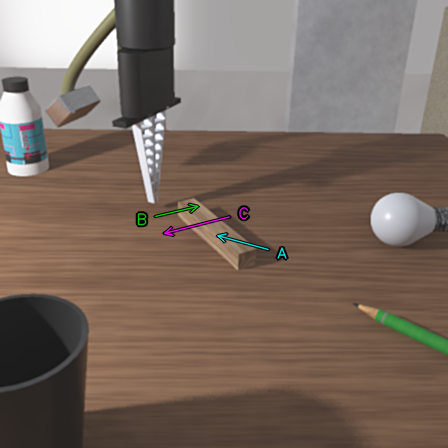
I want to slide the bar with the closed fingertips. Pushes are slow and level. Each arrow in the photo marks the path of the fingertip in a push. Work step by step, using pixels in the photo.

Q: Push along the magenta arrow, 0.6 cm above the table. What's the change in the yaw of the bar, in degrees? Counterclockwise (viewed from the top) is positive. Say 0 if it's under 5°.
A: Center of mass: (213, 231)
Path: (229, 216) to (164, 233)
Looking along the push, its line passes 2.4 cm right of the center of mass.
Pushing on the right turns it counterclockwise.
Answer: 49
